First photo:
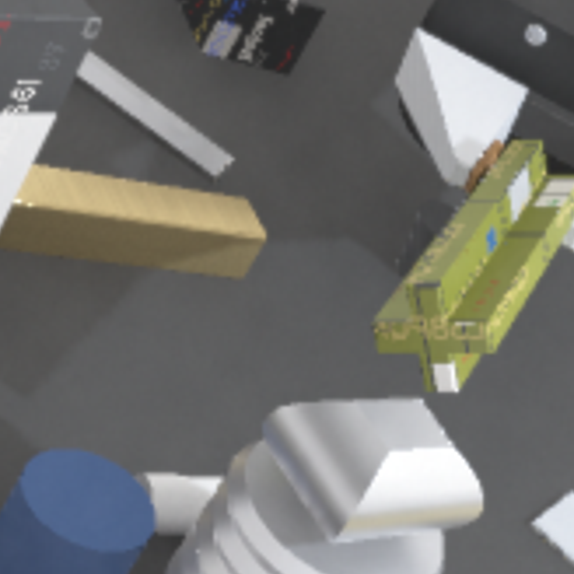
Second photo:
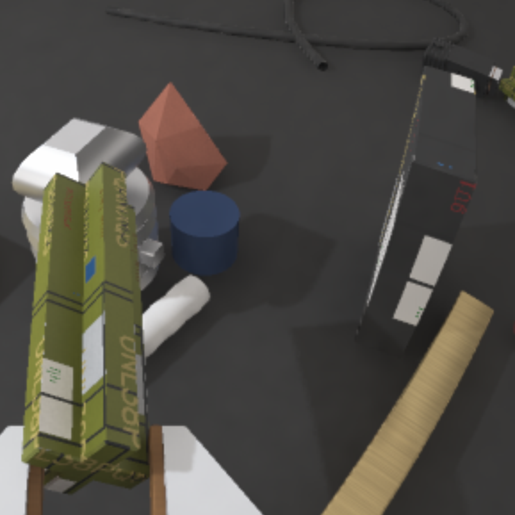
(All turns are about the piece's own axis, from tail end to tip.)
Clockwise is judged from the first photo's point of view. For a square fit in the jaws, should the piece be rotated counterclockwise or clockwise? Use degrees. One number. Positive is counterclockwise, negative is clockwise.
-31
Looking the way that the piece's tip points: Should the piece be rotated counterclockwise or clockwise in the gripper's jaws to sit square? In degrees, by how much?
Counterclockwise, 31 deg
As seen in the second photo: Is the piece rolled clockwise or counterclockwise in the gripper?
Clockwise
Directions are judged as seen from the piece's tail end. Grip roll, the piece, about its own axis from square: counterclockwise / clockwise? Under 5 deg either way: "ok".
Clockwise
